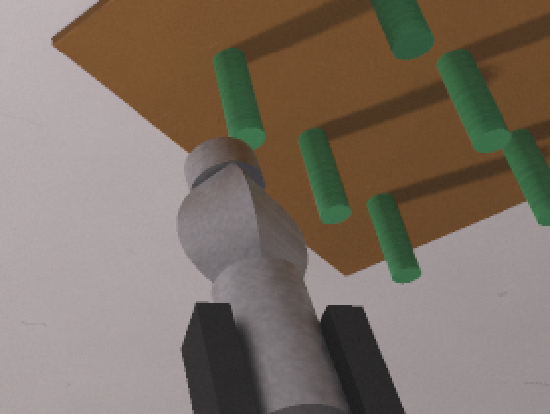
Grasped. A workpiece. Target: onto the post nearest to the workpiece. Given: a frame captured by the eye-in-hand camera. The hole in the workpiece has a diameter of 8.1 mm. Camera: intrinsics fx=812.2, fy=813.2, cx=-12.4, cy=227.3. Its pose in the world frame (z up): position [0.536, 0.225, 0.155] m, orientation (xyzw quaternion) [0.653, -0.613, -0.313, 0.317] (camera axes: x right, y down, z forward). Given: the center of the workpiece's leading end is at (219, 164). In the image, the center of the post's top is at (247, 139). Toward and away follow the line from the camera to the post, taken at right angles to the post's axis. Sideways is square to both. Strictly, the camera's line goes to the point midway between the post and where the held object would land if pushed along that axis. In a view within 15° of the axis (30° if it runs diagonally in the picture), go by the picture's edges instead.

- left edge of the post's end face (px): (230, 143)
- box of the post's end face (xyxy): [230, 127, 265, 150]
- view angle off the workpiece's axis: 39 degrees
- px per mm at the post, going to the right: 4.7
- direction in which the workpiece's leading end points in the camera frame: [0.03, -0.67, 0.74]
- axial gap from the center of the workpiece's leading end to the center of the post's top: 10.2 mm
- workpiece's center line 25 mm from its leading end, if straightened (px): (239, 261)
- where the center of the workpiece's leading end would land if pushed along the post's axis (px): (212, 129)
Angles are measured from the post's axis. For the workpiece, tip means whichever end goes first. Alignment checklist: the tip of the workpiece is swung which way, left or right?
left
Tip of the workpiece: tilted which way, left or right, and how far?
3° to the left
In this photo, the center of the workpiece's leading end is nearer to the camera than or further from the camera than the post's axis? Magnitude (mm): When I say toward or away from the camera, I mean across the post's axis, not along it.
5.8 mm nearer
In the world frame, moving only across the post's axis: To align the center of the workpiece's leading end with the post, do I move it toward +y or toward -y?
-y
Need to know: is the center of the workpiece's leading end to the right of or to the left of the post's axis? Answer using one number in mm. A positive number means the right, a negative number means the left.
-6.9
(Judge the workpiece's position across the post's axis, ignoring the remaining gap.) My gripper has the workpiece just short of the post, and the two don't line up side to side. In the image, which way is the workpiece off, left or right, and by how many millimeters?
Left, 6.9 mm
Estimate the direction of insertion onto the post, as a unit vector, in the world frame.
[0.00, 0.00, -1.00]
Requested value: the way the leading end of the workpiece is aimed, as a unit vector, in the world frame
[-0.19, -0.02, -0.98]
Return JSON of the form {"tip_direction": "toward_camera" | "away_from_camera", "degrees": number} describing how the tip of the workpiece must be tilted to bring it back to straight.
{"tip_direction": "toward_camera", "degrees": 11}
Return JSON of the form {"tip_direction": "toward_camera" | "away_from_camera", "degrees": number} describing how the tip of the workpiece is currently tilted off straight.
{"tip_direction": "away_from_camera", "degrees": 11}
